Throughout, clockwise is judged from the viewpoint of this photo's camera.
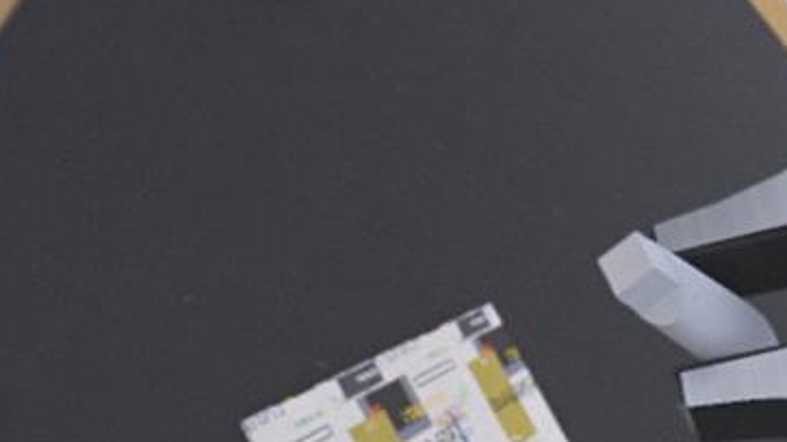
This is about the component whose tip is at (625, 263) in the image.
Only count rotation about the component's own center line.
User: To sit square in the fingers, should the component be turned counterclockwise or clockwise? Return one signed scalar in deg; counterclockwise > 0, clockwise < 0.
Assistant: -17

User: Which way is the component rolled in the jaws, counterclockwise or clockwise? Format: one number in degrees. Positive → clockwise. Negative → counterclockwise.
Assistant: -17
